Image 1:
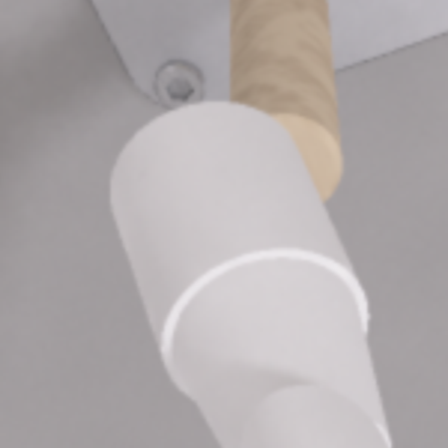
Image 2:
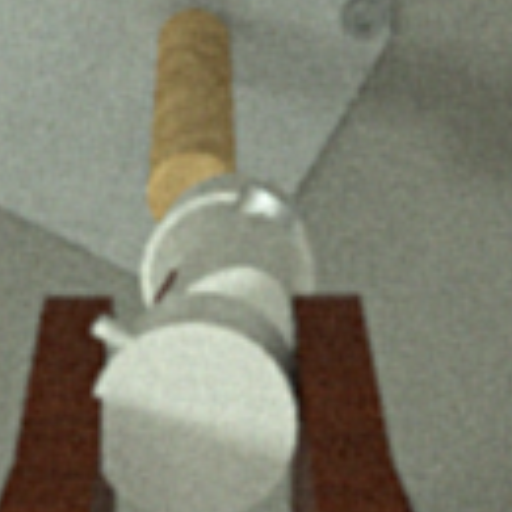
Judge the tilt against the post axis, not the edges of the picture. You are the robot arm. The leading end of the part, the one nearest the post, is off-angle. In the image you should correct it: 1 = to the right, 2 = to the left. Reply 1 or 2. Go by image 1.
1
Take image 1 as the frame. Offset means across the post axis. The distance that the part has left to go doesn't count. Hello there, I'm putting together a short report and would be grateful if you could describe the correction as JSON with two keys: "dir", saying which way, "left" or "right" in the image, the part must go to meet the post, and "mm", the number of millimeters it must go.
{"dir": "right", "mm": 6.8}
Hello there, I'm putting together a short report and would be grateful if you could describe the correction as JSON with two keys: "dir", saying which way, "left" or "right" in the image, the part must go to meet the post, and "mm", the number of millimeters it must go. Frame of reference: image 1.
{"dir": "right", "mm": 6.8}
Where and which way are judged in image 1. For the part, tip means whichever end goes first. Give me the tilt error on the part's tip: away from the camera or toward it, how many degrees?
Toward the camera, 7°
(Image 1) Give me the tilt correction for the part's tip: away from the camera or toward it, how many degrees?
Away from the camera, 7°
